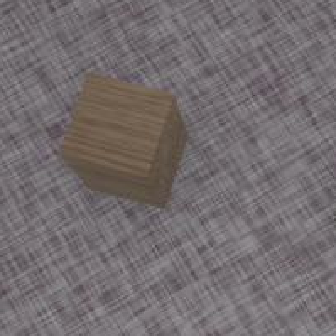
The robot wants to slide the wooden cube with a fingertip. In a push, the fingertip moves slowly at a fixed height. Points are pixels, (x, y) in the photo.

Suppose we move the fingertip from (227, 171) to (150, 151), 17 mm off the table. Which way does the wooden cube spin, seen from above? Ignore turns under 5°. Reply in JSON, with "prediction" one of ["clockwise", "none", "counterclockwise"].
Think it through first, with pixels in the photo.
In the photo, it goes mostly left.
The center of mass is at (128, 144).
The push's line passes through the center of mass.
Pushing left, through the center of mass, slides it with almost no turn.
Answer: {"prediction": "none"}
